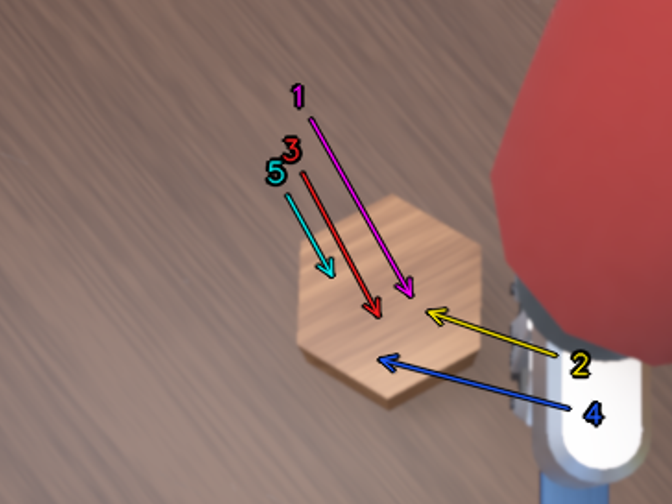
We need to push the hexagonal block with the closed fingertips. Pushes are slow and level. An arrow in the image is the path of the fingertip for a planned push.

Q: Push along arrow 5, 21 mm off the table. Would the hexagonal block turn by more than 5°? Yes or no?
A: Yes
